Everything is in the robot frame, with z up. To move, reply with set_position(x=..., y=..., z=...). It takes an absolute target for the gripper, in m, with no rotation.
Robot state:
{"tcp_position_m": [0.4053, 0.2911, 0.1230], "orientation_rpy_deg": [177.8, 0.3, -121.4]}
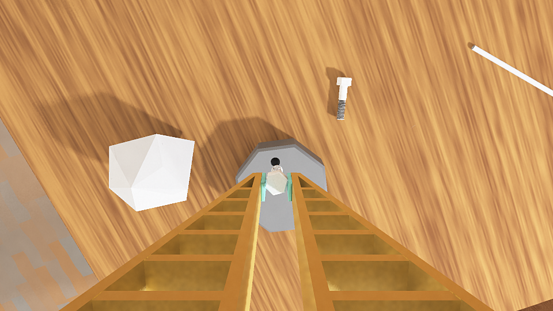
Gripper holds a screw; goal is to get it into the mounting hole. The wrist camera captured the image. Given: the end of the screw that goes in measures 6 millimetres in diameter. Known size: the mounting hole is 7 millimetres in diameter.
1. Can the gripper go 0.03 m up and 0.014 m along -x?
set_position(x=0.3913, y=0.2911, z=0.1530)
